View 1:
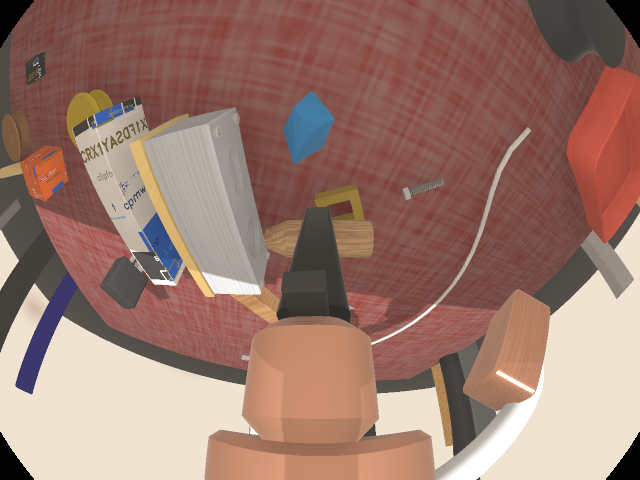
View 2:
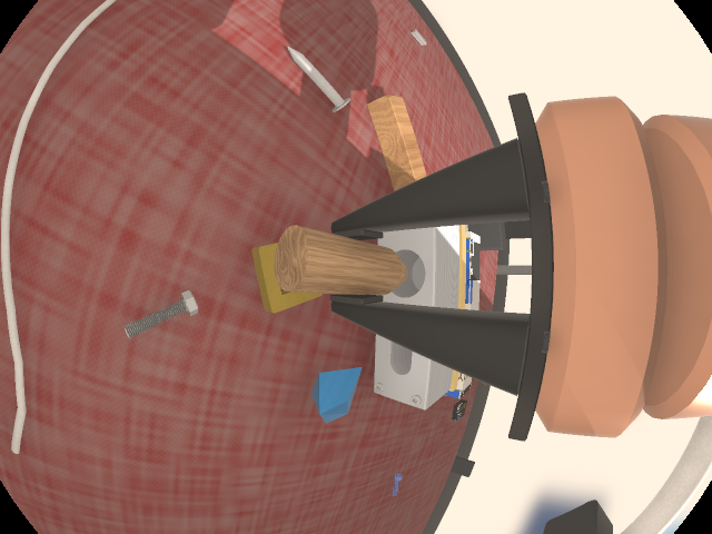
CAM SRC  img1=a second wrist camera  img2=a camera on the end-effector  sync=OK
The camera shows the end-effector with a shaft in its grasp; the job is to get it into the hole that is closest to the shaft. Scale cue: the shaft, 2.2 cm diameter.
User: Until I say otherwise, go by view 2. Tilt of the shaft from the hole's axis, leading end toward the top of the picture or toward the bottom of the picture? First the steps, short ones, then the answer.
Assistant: Leading end at (398, 273)
50 mm back along its center line: (315, 261)
If it were straight, that would be at (316, 272)
The difference has a component of 10.6 px toward the top of the picture
At about 2.85 px/mm, that's 10.6 / 2.85 = 3.7 mm
Its rear end leans asin(3.7 / 50) = 4° that way, so its leading end points toward the bottom of the picture
=> Down
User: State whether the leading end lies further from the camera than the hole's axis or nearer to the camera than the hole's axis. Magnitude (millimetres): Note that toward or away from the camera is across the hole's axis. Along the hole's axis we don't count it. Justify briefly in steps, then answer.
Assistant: View 2: leading end at (398, 273), hole at (404, 273)
View 1: leading end at (266, 238), hole at (253, 237)
Let g be the gap along the axis, d the offset away from view 2's camera, and s the offset downward in view 2
s ≈ 0.0 mm
In view 2 it looks 2.8 mm out along the axis: 0.54 g + 0.84 d = 2.8
In view 1 it looks 7.2 mm out along the axis: 0.95 g + 0.23 d - 0.2 s = 7.2
Solving: g = 8.0 mm, d = -1.8 mm
=> 1.8 mm nearer
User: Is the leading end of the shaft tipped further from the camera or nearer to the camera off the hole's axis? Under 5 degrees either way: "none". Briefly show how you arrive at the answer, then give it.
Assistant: If it were straight, the shaft would be seen about 34° from end-on
It's seen about 36° from end-on
Its rear end leans 36 - 34 = 2° further from the camera, so its leading end points nearer to the camera
=> none
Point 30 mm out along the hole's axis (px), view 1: (303, 235)
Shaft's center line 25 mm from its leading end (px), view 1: (308, 238)
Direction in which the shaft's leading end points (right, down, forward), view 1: [-1.00, 0.00, -0.05]
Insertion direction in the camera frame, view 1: [-1.00, 0.04, 0.02]
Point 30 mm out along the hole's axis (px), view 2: (366, 273)
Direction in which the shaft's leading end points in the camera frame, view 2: [0.70, 0.10, 0.70]
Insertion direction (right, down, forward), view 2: [0.69, 0.03, 0.72]
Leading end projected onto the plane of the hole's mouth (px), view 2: (406, 273)
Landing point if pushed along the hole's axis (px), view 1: (253, 239)
